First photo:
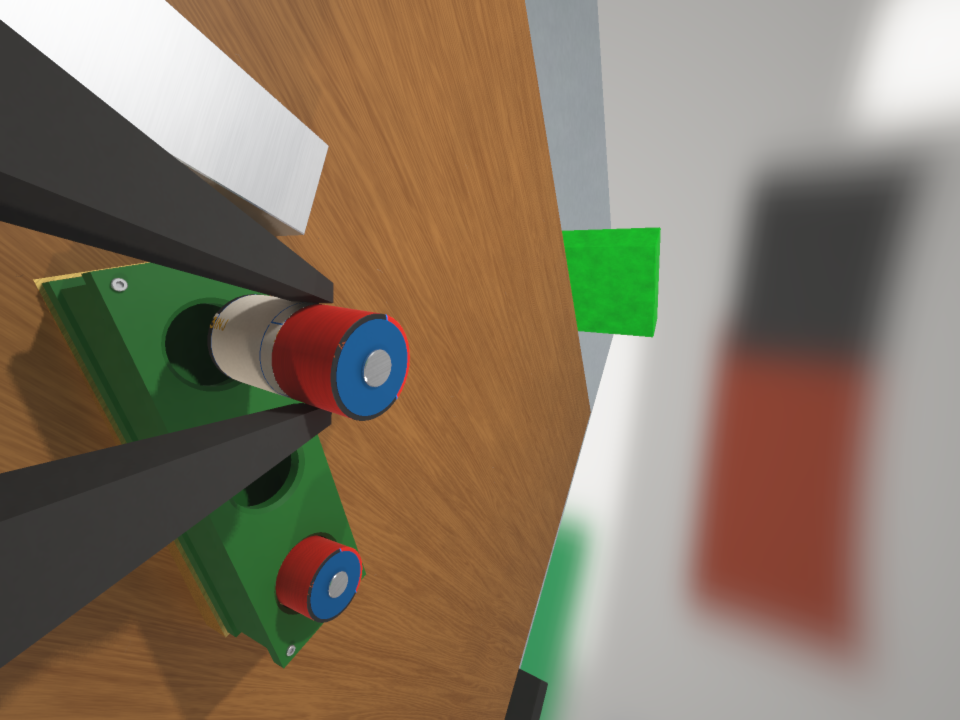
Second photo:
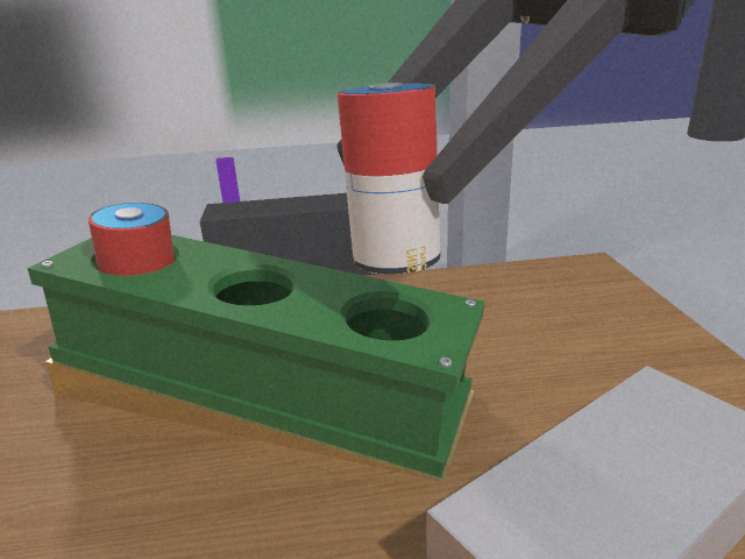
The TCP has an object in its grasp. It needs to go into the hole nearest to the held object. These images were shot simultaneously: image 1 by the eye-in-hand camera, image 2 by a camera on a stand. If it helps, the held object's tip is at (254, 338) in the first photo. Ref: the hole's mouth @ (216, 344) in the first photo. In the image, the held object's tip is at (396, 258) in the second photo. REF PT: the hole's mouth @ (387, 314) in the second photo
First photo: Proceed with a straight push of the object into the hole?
No. Tilt the object's rear end 9° up in the image, pivoting on its leading end. Shift the object 2.4 mm down in the image. Then guide it straight in.

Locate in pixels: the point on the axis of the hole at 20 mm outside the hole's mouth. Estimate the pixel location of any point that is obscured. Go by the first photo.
(245, 344)

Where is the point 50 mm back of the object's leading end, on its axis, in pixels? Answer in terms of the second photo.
(388, 122)

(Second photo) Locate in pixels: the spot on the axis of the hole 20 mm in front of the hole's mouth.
(391, 269)

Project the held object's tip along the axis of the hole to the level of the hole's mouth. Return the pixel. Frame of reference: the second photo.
(392, 316)

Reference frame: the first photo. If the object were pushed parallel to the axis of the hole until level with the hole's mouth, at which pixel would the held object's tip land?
(217, 338)
